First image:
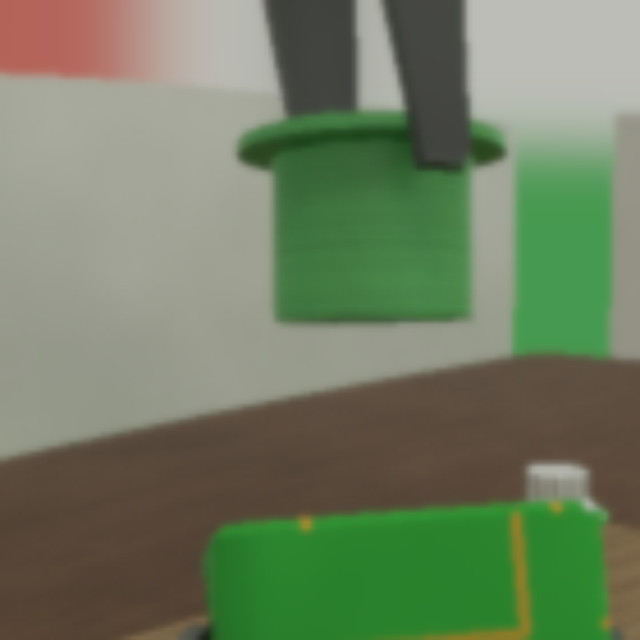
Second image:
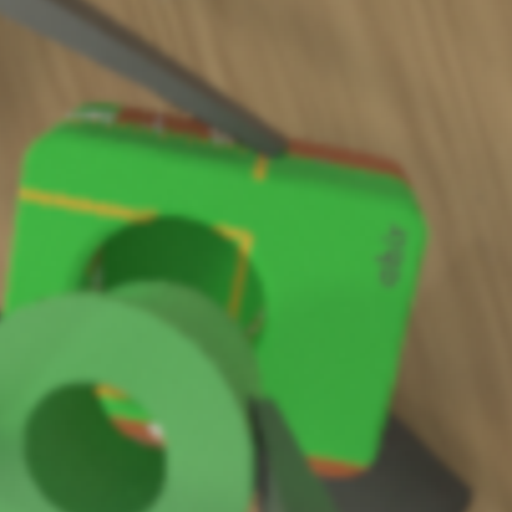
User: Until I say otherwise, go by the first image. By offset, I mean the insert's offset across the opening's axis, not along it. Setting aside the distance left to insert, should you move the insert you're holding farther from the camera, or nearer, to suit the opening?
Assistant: Nearer

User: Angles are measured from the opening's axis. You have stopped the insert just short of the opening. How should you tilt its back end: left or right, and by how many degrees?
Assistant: Left, 4°

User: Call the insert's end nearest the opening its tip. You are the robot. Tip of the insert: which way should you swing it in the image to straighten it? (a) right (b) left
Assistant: a

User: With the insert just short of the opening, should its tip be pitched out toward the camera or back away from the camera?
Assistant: Out toward the camera
